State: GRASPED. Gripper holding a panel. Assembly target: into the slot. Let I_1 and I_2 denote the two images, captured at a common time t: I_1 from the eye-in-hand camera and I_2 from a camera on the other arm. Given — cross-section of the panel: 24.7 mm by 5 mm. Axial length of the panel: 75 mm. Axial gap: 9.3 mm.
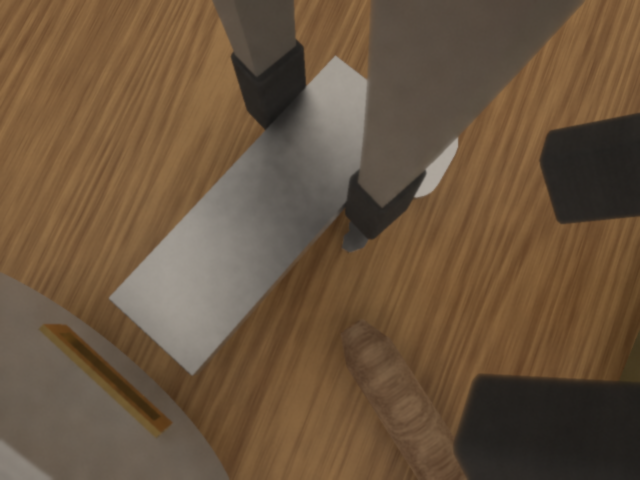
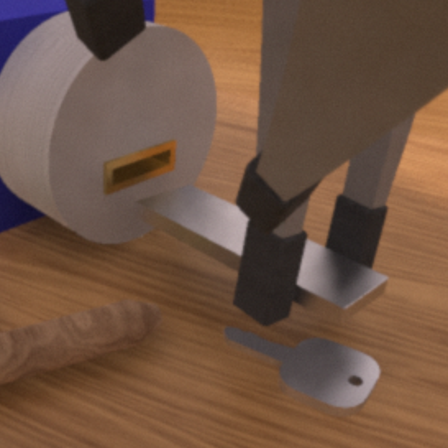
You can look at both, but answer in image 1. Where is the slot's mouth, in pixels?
x=110, y=375
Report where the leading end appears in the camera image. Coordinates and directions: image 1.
x=152, y=337
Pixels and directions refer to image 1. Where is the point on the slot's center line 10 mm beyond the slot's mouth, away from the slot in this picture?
x=146, y=336
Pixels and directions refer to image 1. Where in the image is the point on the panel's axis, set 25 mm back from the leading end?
x=231, y=250
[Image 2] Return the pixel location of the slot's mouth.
x=142, y=166
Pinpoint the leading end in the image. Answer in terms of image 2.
x=162, y=199
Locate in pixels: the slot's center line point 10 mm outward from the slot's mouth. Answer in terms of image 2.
x=164, y=177
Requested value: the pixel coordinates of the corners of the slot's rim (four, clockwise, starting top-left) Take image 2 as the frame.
x=112, y=169, x=170, y=149, x=169, y=164, x=112, y=185
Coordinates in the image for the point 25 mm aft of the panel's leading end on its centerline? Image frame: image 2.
x=221, y=228
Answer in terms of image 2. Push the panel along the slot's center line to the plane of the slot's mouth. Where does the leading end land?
x=142, y=189
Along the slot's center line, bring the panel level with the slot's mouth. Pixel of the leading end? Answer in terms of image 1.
x=122, y=370
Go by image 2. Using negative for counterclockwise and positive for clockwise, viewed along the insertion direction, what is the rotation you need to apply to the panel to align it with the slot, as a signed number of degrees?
-5°
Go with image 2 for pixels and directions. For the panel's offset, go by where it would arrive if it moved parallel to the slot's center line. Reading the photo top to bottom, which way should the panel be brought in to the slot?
Toward the top
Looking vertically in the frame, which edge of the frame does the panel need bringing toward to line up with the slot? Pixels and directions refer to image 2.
The top edge
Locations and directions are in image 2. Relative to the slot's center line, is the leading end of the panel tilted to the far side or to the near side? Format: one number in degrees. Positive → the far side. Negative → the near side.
0
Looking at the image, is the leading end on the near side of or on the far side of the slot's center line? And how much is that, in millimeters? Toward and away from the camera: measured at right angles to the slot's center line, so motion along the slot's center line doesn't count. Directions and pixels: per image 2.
5 mm to the far side
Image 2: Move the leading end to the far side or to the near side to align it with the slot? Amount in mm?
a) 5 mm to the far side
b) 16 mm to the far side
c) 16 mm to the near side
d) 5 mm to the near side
d
